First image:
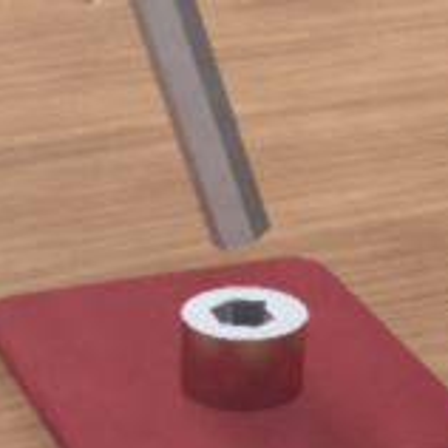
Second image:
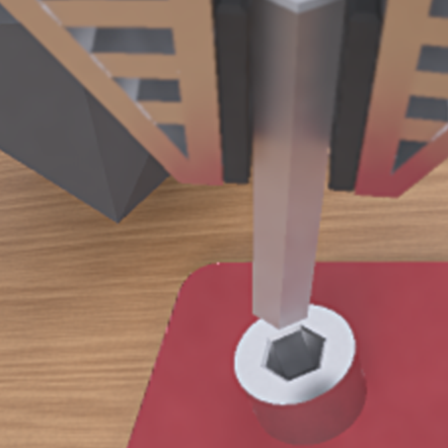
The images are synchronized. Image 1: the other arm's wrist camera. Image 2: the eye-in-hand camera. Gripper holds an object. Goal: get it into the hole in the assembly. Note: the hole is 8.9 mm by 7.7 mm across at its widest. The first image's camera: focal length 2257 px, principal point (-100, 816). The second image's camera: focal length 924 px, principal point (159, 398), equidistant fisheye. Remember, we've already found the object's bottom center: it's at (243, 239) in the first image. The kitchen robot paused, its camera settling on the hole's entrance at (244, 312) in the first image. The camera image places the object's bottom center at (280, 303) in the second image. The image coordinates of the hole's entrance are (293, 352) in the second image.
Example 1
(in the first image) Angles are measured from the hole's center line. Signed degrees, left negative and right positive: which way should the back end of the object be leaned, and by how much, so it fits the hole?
+20.7°
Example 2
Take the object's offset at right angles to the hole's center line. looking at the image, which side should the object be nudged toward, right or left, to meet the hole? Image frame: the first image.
right
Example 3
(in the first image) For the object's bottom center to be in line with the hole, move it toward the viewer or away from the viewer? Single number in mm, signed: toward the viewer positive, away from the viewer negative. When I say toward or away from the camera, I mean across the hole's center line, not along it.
-0.4
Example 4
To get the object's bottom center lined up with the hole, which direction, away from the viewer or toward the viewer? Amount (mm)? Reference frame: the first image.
Away, 0.4 mm
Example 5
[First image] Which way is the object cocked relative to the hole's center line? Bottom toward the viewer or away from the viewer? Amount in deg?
Toward, 4.0°
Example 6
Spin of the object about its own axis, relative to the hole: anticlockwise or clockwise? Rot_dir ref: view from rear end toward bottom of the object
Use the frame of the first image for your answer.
Anticlockwise
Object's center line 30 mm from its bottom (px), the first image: (169, 23)
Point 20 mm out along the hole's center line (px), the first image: (251, 170)
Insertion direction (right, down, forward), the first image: [0.04, 0.80, 0.60]
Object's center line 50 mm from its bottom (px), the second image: (296, 38)
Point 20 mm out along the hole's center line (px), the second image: (256, 255)
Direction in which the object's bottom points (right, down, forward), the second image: [0.09, 0.35, 0.93]
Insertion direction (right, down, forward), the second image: [0.33, 0.55, 0.76]
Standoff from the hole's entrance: 10.7 mm
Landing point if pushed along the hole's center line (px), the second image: (299, 352)
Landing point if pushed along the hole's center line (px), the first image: (239, 313)
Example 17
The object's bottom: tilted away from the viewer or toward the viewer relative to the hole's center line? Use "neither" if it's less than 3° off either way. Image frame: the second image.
Away
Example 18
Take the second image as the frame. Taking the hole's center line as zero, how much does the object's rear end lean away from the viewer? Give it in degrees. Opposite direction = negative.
-18.4
